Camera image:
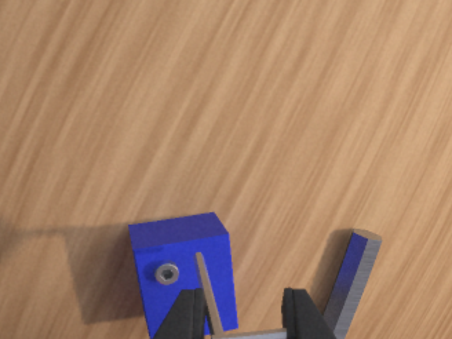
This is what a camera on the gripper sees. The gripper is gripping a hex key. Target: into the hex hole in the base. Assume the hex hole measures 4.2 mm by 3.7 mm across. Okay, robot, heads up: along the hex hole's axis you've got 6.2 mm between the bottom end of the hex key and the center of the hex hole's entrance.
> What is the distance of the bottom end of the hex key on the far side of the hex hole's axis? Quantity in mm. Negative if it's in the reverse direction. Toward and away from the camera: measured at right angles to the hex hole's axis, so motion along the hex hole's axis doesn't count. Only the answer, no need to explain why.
-6

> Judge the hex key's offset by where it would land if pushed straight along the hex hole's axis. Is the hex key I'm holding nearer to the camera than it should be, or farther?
It's nearer than it should be.

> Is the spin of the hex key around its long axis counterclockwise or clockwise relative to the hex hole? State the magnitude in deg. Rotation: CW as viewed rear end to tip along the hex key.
Can't tell exactly from this view: probably between 17° clockwise and 21° counterclockwise. A closer look or another angle would help.

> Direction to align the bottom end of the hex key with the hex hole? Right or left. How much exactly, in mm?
left, 12 mm

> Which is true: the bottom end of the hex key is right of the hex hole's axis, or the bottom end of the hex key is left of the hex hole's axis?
right

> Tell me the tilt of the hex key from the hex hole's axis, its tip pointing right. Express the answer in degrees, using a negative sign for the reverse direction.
6
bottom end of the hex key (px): (198, 256)
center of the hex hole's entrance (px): (167, 275)
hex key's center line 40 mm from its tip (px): (214, 325)
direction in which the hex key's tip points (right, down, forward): [-0.20, -0.12, 0.97]
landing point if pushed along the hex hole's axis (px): (194, 248)
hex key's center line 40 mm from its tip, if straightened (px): (231, 322)
